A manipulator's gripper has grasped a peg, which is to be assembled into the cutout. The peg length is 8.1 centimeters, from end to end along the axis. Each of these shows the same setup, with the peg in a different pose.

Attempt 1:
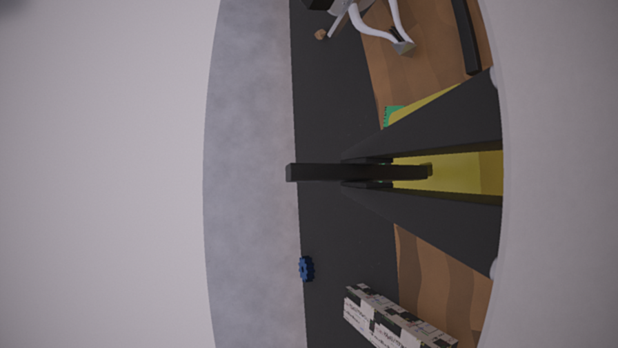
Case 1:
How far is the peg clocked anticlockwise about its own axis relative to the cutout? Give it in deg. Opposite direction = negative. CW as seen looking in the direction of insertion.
+1
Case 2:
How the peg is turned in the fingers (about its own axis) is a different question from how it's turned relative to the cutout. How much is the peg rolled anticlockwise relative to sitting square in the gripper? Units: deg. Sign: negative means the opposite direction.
+6
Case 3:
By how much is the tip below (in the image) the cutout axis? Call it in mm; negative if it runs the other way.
+2.0
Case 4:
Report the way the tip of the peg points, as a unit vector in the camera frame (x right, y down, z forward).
[0.96, 0.00, 0.29]

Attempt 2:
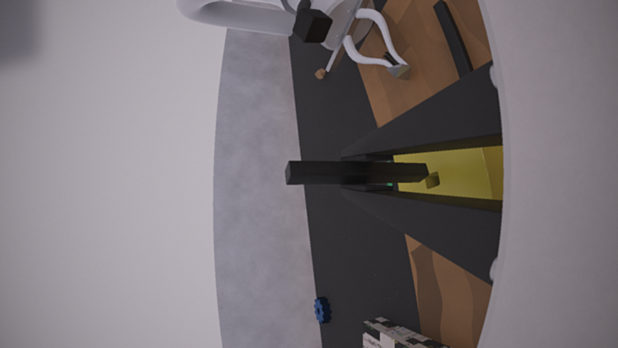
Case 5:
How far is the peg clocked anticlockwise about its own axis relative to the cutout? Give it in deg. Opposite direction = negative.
+9
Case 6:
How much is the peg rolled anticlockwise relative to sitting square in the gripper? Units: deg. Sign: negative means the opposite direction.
+26
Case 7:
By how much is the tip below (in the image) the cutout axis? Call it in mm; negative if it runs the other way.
-4.5
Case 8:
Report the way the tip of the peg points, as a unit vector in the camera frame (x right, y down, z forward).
[0.96, 0.00, 0.27]

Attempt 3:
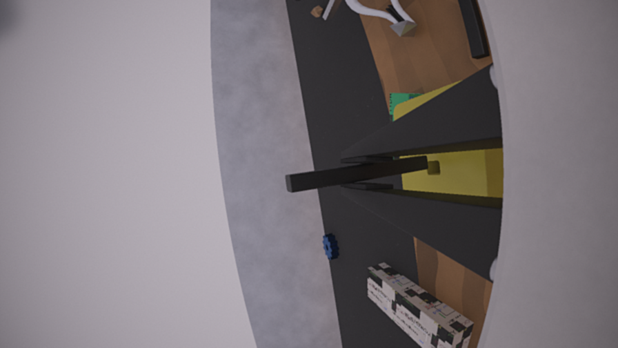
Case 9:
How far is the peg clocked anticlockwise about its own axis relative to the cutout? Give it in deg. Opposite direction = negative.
0
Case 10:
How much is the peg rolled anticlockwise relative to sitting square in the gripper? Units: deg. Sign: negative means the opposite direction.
0
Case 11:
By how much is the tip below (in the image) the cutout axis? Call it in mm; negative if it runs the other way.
-4.4
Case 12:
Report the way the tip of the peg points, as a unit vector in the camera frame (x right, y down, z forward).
[0.95, -0.14, 0.27]

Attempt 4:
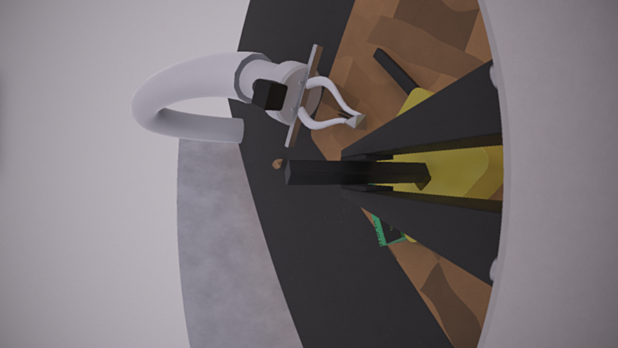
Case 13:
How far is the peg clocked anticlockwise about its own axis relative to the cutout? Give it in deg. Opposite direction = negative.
-14
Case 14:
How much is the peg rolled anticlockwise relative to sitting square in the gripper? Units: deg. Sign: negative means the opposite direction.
+31
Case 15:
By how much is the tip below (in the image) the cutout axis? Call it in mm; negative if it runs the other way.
-4.2
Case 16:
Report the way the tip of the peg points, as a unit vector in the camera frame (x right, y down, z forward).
[0.96, 0.00, 0.27]

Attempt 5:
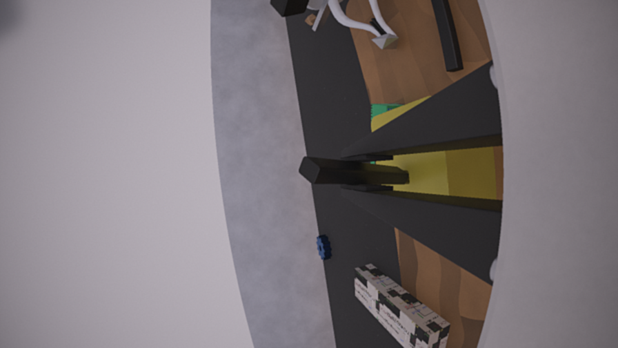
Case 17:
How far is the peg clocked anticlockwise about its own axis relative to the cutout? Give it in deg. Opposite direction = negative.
-30
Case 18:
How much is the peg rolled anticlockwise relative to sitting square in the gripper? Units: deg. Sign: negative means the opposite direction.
-29
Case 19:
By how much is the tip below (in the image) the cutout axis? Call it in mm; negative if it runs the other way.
-1.4
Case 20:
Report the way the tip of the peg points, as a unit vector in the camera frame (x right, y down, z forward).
[0.75, 0.04, 0.66]

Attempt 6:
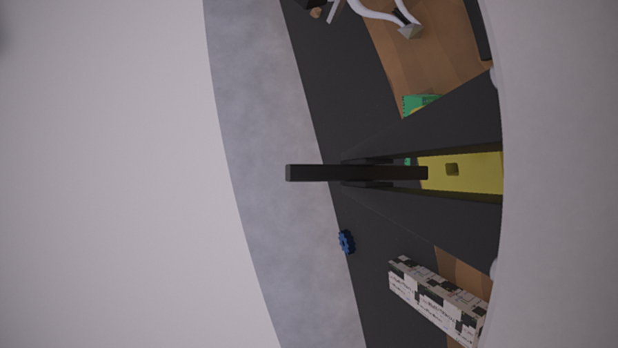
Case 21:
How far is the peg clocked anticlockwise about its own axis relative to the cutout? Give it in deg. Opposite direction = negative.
0
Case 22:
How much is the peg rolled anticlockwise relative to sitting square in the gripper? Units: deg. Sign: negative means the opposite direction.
0
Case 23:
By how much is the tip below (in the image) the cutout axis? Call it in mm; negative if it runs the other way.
-3.6
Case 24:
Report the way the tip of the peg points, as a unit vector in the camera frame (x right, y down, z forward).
[0.96, 0.00, 0.27]

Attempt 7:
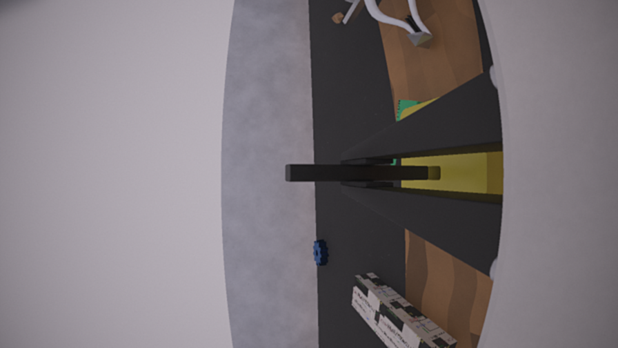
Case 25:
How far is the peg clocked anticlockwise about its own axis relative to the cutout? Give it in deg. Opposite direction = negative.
0
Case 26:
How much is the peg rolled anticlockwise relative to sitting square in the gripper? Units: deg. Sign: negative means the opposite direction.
0
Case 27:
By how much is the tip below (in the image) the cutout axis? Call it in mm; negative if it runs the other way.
0.0
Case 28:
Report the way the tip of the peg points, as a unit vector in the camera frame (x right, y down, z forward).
[0.96, 0.00, 0.27]

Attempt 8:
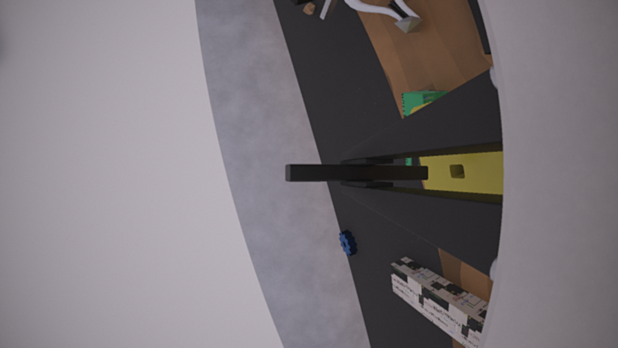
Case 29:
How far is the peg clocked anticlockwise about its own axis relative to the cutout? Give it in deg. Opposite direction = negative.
0
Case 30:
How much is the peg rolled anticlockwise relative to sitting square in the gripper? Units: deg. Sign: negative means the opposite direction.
0
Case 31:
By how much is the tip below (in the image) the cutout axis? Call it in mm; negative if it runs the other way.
-6.7
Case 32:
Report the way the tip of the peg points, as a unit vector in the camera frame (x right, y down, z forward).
[0.96, 0.00, 0.27]
